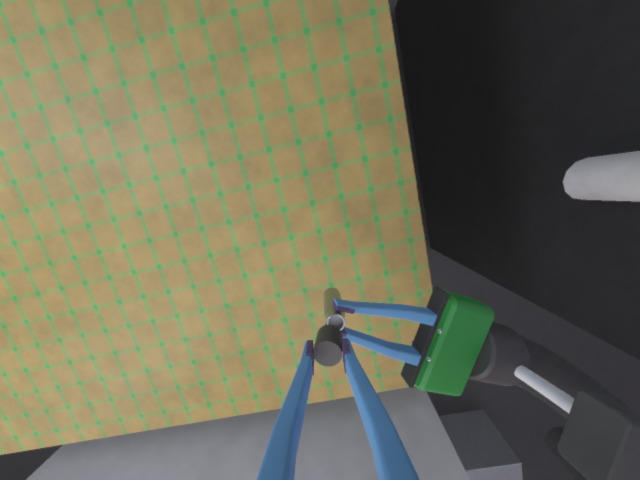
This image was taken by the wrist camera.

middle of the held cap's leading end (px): [329, 336]
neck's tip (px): [336, 323]
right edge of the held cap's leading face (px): [342, 335]
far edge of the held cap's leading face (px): [331, 347]
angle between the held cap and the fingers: 8.9°
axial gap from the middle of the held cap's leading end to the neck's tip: 26.6 mm
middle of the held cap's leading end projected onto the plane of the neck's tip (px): [328, 322]
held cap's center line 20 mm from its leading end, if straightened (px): [330, 348]
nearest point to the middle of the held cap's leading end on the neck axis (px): [338, 337]
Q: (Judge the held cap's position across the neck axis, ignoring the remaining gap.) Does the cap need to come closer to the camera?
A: No.
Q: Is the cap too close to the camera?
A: Yes.
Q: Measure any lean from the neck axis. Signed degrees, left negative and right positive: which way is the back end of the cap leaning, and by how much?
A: -7.5°
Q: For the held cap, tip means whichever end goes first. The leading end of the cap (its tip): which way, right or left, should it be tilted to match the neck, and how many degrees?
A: Left, 7.5°
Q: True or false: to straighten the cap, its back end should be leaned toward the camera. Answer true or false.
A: true
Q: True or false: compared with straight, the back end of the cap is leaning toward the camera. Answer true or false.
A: false
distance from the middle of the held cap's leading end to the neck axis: 7.5 mm
